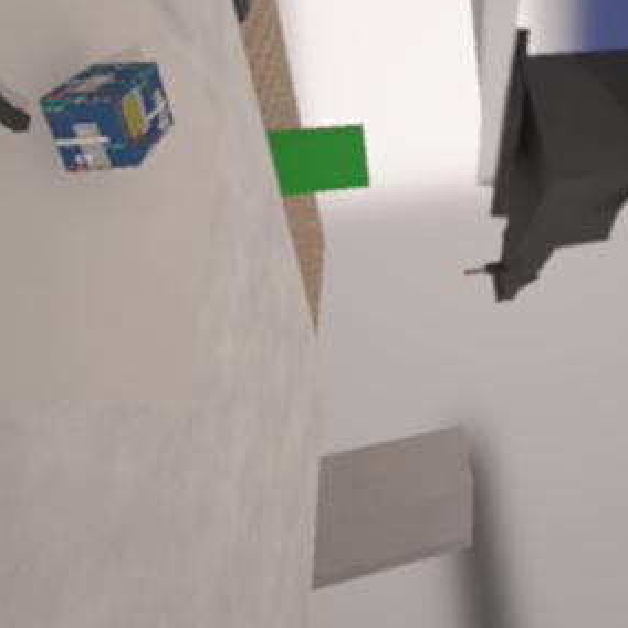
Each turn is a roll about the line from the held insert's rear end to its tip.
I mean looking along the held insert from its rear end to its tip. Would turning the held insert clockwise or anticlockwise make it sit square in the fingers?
Clockwise

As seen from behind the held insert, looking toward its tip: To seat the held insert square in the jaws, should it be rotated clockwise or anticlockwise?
Clockwise
